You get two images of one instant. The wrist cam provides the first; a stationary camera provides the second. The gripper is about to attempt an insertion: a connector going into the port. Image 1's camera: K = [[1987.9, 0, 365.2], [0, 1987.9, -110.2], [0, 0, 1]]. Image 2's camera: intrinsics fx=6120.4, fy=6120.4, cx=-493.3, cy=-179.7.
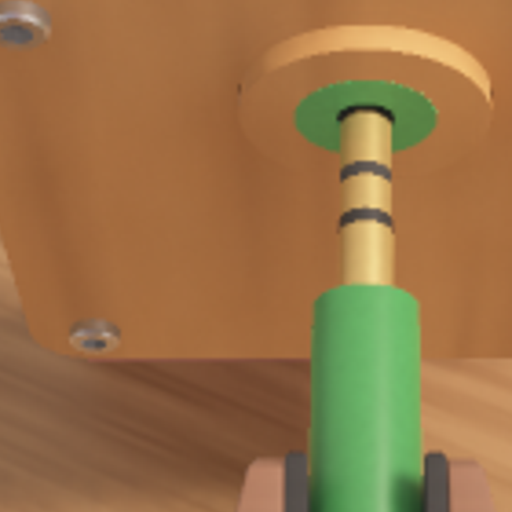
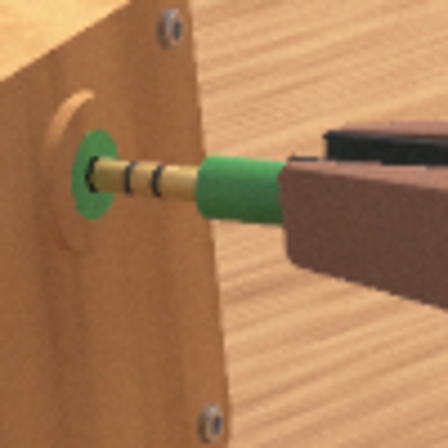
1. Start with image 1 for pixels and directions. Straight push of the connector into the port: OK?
Yes. It's lined up and straight, so push it straight in.
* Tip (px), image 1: [365, 120]
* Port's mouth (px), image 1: [365, 118]
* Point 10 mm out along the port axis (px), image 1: [365, 249]
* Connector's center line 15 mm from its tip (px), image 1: [365, 322]
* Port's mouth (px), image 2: [95, 174]
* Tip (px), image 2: [96, 174]
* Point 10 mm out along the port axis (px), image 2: [176, 183]
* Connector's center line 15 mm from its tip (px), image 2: [219, 187]
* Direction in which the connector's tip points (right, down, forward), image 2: [-0.81, -0.06, 0.59]
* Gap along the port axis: 0.2 mm
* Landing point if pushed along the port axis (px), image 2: [95, 174]
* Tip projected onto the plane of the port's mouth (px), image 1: [365, 118]
